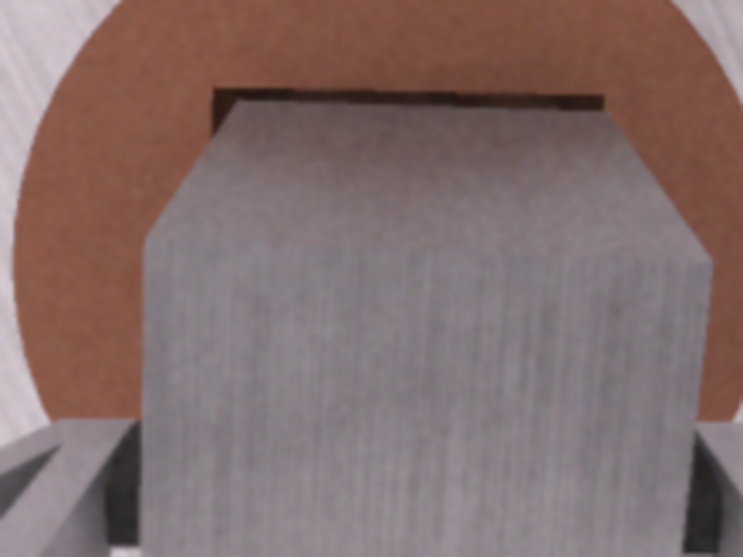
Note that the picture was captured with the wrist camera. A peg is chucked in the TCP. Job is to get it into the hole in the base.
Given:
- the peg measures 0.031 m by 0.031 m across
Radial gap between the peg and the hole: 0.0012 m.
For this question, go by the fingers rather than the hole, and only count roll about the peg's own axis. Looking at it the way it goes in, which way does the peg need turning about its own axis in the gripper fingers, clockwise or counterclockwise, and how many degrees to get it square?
3° counterclockwise
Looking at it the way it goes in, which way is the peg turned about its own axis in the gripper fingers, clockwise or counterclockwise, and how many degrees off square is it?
3° clockwise
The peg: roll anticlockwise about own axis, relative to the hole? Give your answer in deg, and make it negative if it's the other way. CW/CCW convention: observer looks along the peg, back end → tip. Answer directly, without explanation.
-1
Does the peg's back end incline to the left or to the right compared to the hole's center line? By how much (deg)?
0°
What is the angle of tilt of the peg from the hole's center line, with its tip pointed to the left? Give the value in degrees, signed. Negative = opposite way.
0
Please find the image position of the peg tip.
x=410, y=285
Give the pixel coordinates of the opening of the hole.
x=397, y=282
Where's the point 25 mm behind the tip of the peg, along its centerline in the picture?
x=409, y=357
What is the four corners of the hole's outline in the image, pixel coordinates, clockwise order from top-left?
x=212, y=86, x=604, y=95, x=575, y=470, x=206, y=453
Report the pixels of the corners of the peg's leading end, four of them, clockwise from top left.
x=238, y=100, x=607, y=112, x=575, y=464, x=228, y=445
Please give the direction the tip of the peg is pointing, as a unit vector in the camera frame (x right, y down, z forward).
[0.13, -0.32, 0.94]
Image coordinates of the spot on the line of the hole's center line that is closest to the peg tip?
x=397, y=286
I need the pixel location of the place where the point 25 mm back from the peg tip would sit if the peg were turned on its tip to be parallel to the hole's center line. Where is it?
x=409, y=357
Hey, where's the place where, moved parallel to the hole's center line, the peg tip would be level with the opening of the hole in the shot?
x=410, y=281
